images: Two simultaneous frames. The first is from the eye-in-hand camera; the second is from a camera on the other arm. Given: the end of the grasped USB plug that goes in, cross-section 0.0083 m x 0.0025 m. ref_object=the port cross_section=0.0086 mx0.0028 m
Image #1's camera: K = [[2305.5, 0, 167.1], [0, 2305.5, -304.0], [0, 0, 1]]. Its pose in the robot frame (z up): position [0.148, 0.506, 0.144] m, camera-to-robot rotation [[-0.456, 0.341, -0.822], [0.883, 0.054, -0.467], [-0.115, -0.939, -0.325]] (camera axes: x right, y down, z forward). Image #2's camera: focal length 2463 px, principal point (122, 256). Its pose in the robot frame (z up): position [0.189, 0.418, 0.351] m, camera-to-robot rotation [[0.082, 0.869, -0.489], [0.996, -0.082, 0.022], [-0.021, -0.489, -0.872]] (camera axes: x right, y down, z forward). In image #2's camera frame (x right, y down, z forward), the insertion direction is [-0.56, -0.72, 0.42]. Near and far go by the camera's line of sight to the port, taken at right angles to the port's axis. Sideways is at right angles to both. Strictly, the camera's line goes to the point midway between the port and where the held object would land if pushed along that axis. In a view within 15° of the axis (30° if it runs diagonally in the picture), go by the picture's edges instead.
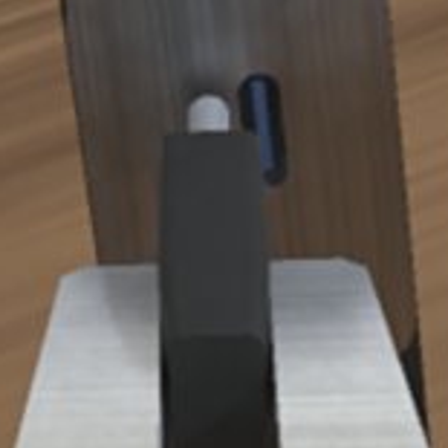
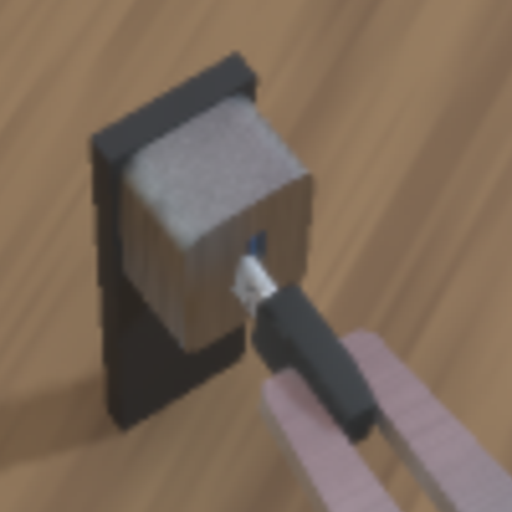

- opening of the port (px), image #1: (263, 131)
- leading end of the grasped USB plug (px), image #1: (209, 151)
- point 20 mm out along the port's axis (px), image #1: (288, 307)
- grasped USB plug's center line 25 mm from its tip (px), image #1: (217, 392)
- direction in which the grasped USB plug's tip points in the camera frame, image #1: [0.00, -0.34, 0.94]
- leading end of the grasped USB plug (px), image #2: (242, 272)
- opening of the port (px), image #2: (257, 249)
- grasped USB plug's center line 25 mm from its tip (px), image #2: (350, 418)
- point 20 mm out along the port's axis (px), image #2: (347, 360)
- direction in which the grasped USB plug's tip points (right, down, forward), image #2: [-0.53, -0.74, 0.41]
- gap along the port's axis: 1.8 mm
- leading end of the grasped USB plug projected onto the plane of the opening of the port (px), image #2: (234, 262)
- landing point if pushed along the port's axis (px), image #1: (208, 137)
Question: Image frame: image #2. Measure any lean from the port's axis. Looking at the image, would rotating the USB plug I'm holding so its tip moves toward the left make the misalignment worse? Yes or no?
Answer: No
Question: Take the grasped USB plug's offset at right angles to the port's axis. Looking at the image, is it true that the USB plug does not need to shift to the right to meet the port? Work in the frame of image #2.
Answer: No
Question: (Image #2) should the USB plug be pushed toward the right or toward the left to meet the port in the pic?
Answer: toward the right
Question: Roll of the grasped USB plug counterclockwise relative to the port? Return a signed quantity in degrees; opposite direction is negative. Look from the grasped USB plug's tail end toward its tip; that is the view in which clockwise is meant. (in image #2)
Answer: -5
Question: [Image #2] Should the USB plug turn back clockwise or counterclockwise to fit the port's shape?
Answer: counterclockwise
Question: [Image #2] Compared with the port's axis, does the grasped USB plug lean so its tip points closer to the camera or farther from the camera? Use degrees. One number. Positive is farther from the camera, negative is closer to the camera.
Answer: 0
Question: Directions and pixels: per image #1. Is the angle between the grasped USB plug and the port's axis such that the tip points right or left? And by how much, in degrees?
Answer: right, 2°
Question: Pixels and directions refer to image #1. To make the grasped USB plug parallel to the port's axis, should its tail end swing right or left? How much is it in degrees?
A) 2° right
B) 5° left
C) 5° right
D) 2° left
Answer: A
